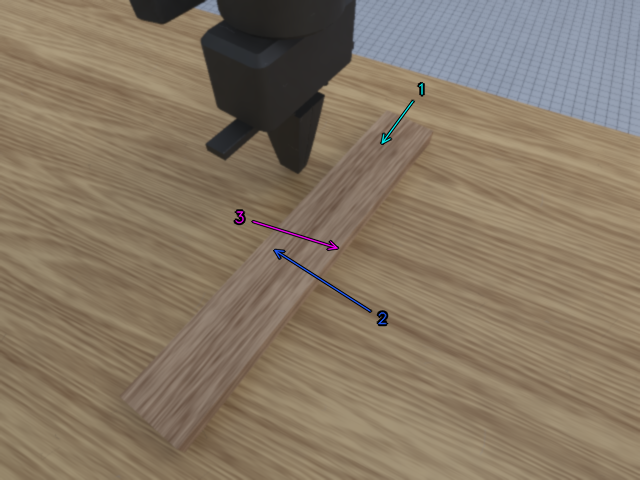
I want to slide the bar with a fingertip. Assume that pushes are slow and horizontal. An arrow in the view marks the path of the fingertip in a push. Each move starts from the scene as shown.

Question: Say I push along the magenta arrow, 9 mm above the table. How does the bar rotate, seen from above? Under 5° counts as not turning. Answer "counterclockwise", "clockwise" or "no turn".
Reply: no turn

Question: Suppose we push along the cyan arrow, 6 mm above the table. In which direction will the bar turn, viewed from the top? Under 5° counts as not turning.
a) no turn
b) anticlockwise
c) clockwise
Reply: a
